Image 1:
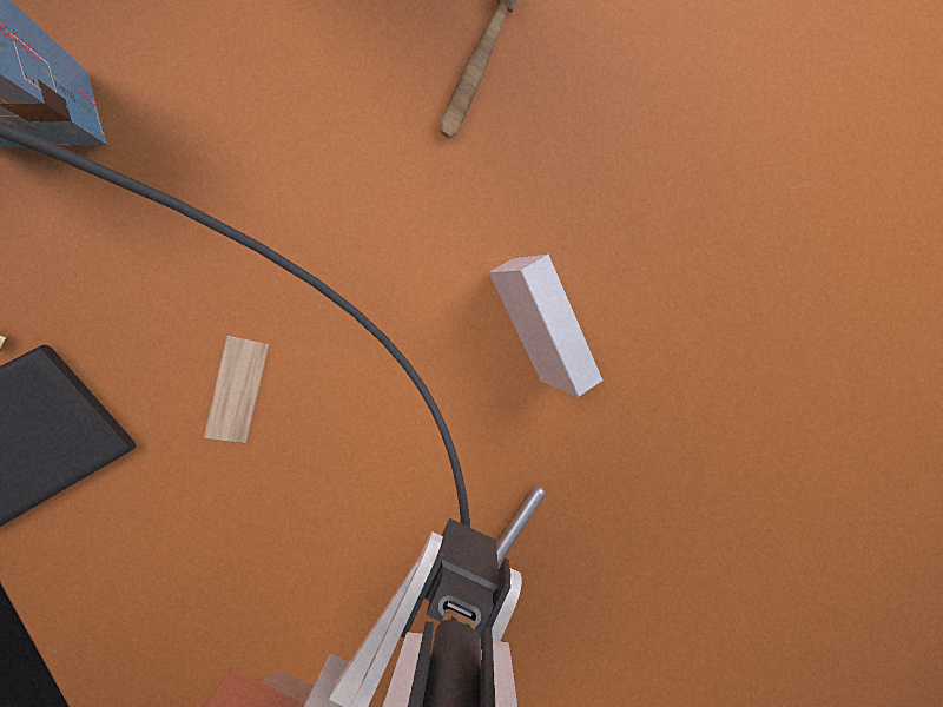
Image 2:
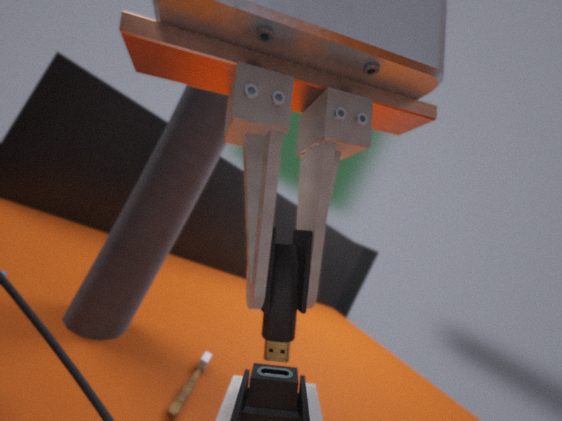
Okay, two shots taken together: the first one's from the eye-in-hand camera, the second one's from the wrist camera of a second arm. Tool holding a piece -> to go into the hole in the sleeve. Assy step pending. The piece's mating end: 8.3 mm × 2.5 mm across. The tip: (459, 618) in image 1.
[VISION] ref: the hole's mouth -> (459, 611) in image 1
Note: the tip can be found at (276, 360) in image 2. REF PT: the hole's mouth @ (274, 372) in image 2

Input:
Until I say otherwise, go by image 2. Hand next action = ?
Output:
It's lined up and straight, so slide it straight in.

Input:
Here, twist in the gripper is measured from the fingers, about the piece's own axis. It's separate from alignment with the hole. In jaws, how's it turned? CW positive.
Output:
+19.6°

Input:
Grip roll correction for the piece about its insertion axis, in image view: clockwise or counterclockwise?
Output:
counterclockwise

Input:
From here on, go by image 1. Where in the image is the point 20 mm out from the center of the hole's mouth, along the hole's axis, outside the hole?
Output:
(454, 667)

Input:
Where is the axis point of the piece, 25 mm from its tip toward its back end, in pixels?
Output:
(452, 697)

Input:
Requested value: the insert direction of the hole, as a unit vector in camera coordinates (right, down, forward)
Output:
[0.02, 0.01, 1.00]

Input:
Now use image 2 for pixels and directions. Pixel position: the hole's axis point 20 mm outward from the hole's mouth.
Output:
(280, 308)

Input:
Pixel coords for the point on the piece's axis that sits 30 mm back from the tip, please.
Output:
(284, 265)

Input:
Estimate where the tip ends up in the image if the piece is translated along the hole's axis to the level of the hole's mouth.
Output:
(275, 371)

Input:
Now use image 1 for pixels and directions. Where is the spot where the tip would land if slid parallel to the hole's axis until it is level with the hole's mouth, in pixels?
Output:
(460, 610)
